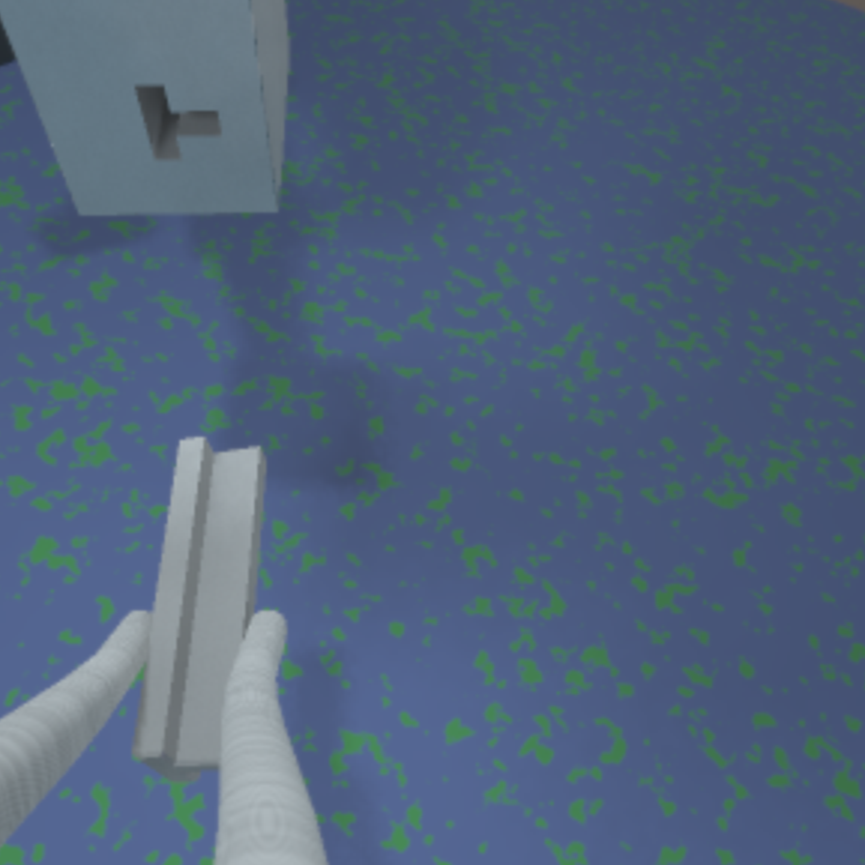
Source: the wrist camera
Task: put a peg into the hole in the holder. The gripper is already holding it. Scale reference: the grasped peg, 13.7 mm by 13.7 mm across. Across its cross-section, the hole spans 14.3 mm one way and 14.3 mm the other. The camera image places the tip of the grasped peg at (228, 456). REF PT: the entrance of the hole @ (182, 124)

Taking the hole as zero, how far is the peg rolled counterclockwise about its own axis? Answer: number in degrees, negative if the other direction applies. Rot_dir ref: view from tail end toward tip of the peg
11.5
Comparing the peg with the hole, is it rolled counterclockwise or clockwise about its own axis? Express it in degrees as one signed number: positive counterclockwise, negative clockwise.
11.5
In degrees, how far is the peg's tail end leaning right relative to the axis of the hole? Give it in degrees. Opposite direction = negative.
-1.4
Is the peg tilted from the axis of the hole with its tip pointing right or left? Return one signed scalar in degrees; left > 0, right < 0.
-1.4
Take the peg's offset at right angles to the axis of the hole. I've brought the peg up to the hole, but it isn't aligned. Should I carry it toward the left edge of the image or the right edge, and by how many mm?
The left edge, 15 mm
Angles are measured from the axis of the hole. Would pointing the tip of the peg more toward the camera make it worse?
No
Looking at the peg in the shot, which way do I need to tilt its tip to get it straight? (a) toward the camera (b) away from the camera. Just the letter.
a
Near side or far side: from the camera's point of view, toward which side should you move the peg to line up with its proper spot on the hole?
Near side
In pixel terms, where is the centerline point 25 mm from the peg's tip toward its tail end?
(216, 568)
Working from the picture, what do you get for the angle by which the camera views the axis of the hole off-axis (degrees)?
35.4
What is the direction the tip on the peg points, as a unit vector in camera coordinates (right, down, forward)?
[0.01, -0.87, 0.49]
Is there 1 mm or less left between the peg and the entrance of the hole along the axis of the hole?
no
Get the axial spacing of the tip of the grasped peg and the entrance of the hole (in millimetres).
58
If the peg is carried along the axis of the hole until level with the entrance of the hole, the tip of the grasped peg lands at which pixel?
(248, 235)
